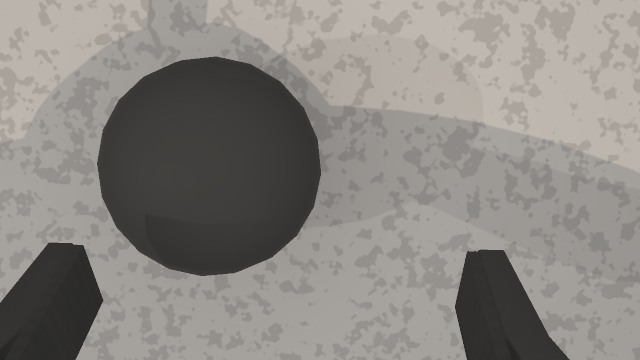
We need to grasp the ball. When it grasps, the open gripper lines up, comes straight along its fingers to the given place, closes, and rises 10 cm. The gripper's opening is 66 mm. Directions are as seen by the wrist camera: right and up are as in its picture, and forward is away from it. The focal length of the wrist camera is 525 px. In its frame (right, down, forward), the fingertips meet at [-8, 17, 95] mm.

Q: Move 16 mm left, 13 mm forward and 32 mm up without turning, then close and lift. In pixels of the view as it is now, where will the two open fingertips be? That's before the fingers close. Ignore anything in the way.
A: [46, 108] and [366, 111]

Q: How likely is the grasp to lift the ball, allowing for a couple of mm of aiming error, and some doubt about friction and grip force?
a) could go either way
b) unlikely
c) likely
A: a

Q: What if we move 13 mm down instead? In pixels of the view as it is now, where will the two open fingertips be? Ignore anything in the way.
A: [94, 346] and [459, 354]

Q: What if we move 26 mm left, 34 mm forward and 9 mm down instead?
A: [47, 283] and [316, 288]
